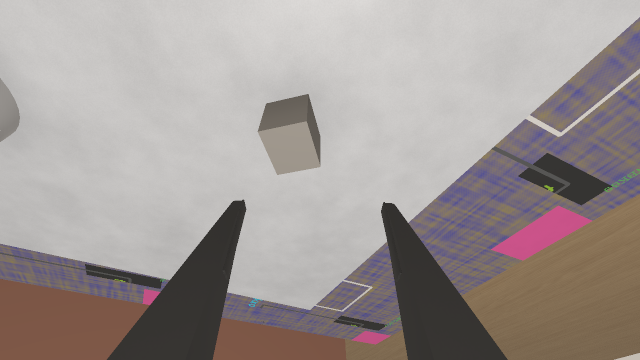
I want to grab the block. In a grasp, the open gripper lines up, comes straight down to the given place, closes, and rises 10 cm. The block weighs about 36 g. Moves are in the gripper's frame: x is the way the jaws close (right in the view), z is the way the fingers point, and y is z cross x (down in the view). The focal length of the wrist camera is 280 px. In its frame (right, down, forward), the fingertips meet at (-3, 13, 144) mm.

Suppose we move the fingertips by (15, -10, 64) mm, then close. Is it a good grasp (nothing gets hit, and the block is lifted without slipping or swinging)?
No
